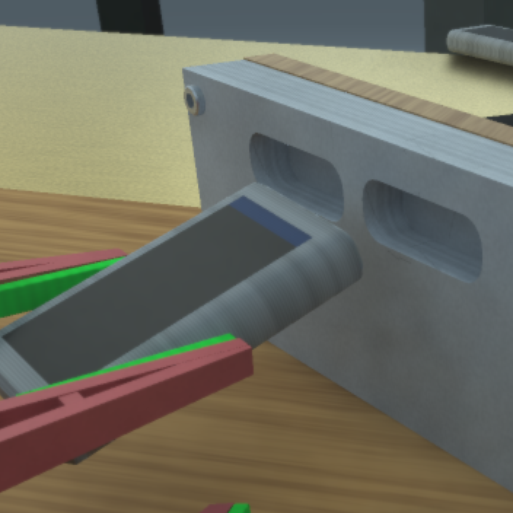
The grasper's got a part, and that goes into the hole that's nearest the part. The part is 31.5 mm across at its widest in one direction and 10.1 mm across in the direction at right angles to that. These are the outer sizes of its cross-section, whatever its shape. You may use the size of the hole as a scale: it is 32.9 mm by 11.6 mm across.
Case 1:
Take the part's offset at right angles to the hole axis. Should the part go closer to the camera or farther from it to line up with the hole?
Closer
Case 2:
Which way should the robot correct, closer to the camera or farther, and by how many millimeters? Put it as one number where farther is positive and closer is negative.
-12 mm
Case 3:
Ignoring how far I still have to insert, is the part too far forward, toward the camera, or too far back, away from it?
It's too far back.
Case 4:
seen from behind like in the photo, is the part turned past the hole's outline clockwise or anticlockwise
clockwise
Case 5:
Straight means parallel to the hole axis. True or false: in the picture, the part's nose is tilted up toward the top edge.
True
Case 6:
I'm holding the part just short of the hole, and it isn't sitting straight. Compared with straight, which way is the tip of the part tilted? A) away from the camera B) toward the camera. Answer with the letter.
B
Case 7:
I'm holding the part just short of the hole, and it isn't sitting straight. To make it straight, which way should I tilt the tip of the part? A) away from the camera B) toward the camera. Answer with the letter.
A
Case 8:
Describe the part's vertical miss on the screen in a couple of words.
Too far up
